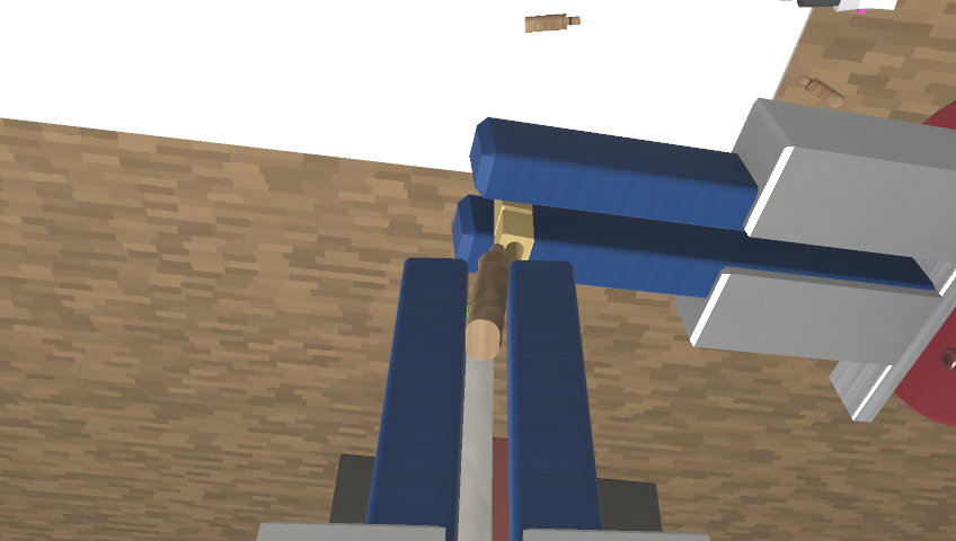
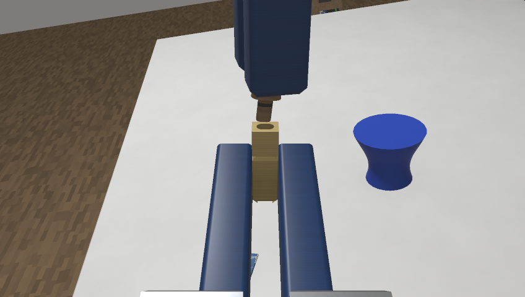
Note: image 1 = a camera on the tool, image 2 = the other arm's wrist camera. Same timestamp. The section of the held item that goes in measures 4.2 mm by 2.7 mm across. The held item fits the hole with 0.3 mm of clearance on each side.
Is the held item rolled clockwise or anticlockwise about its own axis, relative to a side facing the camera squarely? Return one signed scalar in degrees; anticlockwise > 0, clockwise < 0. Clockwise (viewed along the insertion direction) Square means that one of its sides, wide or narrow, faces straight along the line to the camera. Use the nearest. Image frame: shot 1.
+7

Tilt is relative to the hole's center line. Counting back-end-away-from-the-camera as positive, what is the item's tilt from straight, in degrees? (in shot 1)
-7 degrees

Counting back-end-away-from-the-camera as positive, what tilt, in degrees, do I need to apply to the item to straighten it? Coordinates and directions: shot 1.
7 degrees
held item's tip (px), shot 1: (497, 253)
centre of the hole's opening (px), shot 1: (513, 252)
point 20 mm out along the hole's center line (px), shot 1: (515, 325)
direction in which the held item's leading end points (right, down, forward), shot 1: [0.10, -0.50, 0.86]
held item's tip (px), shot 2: (263, 120)
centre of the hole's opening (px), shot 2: (265, 126)
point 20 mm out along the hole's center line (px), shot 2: (265, 55)
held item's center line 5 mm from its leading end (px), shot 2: (265, 103)
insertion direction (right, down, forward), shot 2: [0.00, 0.86, 0.51]
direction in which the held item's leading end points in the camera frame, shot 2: [-0.11, 0.91, 0.41]
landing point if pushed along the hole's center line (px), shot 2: (263, 121)
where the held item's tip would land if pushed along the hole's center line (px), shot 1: (497, 251)

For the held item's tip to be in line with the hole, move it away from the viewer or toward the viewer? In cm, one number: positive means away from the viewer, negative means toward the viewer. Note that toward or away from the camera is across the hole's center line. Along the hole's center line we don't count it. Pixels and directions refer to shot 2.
-0.3

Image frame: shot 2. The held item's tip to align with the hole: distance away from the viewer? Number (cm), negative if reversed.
-0.3
